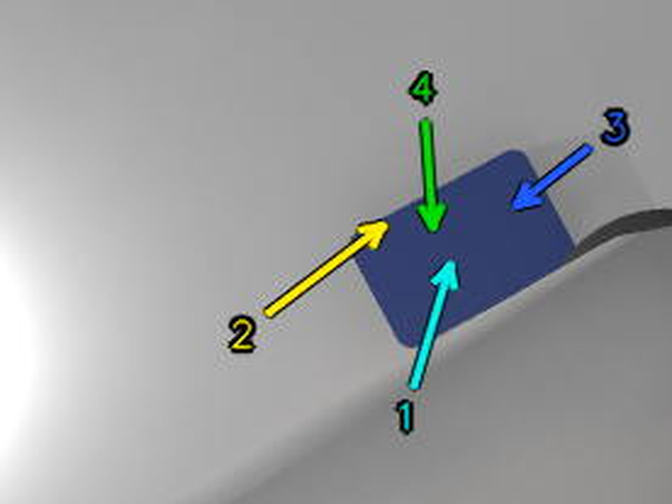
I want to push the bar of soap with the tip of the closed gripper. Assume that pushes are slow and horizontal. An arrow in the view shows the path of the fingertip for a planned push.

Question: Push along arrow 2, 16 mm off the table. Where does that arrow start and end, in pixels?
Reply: From (268, 313) to (382, 226)

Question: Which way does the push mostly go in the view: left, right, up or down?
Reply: right

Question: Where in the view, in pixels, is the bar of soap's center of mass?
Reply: (464, 248)

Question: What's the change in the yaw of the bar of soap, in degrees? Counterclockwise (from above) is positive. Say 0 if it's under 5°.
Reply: -14
